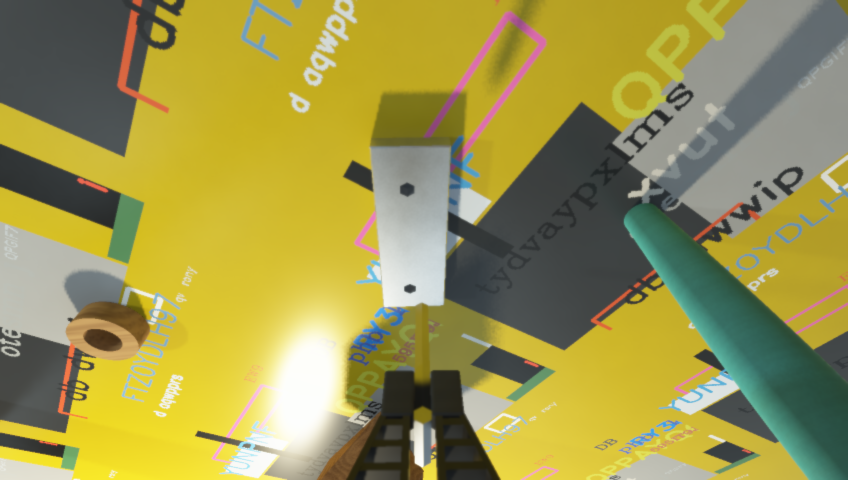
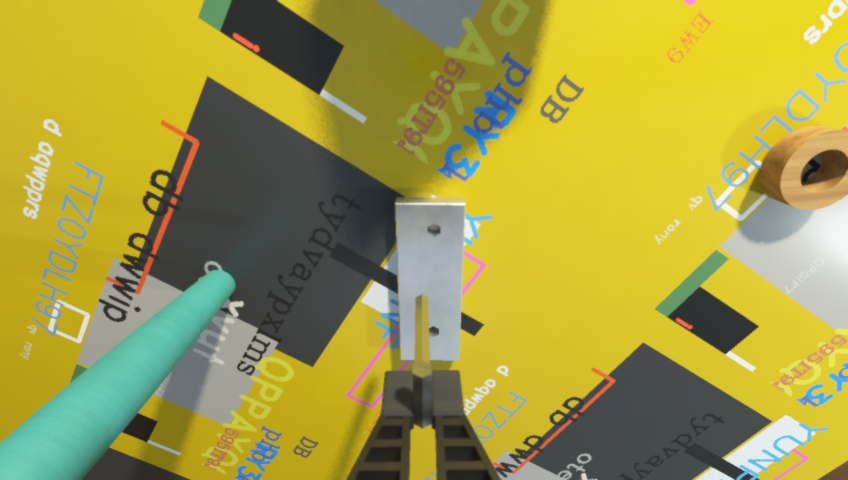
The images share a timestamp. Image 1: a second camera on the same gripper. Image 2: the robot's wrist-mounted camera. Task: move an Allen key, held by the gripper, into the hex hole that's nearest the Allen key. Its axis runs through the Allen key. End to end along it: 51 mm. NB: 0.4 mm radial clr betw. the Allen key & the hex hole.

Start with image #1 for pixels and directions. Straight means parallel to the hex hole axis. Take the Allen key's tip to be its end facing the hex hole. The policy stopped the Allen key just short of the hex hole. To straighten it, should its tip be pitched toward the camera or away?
Its tip should be pitched toward the camera.
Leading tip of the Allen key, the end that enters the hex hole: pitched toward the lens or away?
Away
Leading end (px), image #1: (421, 307)
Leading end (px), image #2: (421, 299)
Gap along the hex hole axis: 28 mm
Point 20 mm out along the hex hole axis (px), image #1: (410, 321)
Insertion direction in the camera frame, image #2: [0.02, -0.40, 0.92]
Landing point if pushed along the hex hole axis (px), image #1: (419, 260)
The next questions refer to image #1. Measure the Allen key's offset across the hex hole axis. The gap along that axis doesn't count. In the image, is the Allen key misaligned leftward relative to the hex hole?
No
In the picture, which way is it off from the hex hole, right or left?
right
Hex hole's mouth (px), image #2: (434, 230)
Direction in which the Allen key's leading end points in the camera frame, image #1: [-0.01, -0.50, 0.87]
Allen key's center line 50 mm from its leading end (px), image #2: (422, 419)
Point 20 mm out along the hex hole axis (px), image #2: (434, 250)
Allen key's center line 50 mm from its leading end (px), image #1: (422, 427)
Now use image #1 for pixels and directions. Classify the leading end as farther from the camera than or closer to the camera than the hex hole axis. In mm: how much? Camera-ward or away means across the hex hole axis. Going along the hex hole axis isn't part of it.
Closer, 17 mm
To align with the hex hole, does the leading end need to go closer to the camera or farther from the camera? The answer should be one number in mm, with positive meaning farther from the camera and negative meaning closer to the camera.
17
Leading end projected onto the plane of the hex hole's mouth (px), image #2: (423, 265)
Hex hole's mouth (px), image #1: (410, 288)
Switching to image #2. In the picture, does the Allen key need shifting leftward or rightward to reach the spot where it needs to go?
It needs shifting rightward.
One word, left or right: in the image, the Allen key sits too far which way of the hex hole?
left
